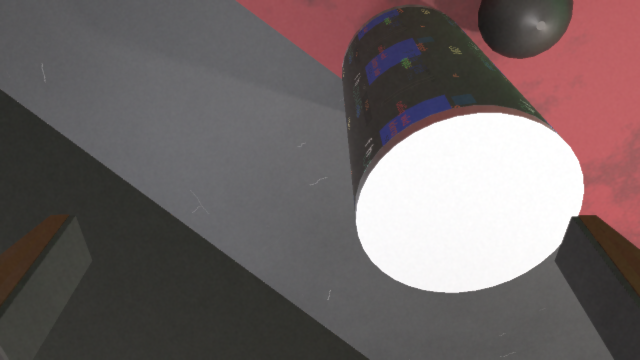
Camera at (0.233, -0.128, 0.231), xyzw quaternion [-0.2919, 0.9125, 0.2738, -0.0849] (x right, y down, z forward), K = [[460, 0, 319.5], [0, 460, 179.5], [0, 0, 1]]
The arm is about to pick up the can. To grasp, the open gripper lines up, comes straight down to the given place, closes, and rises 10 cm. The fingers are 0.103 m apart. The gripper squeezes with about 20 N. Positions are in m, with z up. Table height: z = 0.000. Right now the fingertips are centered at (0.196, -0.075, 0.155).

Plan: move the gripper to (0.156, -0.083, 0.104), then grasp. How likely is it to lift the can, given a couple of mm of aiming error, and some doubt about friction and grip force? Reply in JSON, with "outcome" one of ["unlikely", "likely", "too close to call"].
{"outcome": "likely"}

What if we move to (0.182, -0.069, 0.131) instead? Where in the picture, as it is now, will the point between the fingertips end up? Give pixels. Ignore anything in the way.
(350, 219)

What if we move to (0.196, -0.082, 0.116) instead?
(336, 132)
